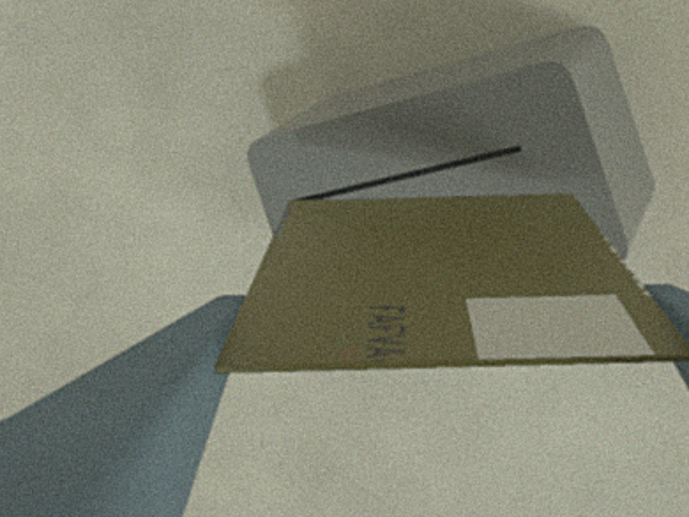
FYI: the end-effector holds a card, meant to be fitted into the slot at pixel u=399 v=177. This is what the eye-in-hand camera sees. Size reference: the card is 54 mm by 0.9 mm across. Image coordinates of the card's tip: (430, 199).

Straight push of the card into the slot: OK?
Not yet. Swing the card's rear end 21° left and 8° toward the bottom of the picture, pivoting on its tip. Roll it 17° counterclockwise, as seen from its rear end. Move the card 11.8 mm left and 1.9 mm toward the bottom of the picture. Then slide it straight in.
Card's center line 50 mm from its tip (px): (441, 273)
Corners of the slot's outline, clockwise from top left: (290, 200), (515, 145), (518, 152), (292, 206)
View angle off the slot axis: 28°
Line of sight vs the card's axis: 12°
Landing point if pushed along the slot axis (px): (453, 175)
